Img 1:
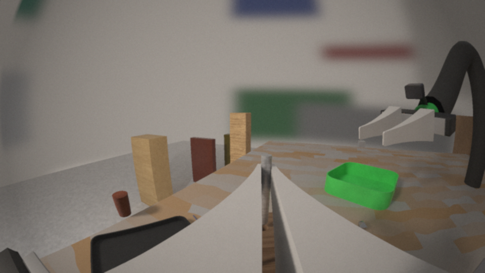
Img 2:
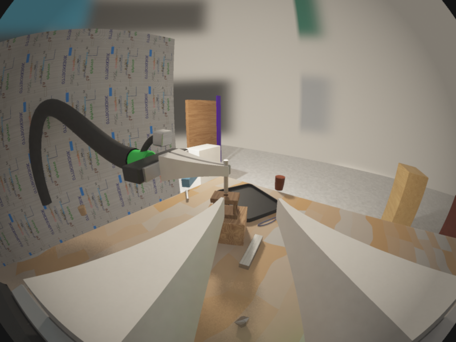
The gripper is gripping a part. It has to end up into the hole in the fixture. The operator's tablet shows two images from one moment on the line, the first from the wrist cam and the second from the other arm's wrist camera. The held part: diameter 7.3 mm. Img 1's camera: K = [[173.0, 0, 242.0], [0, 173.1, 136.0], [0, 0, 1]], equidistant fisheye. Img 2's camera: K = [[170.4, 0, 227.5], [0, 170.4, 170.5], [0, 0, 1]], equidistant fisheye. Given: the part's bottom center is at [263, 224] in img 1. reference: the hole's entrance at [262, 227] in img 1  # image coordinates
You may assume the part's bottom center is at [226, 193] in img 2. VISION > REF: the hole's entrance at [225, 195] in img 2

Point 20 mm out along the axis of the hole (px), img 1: [264, 207]
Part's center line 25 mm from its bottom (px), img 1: [264, 197]
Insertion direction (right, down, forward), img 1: [0.00, 0.99, 0.15]
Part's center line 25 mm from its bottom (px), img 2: [226, 179]
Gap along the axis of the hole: 3.2 mm
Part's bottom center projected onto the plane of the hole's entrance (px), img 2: [226, 195]
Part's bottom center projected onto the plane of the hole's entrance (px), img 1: [262, 227]
